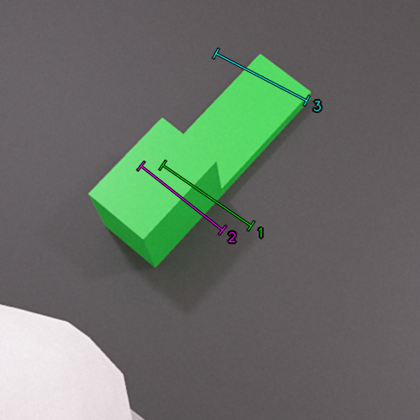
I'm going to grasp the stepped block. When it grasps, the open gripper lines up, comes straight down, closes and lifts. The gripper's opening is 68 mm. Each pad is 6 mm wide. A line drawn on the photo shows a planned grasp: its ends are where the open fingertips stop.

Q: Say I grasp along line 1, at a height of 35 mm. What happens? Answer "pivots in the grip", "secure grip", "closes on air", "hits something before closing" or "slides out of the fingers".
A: hits something before closing
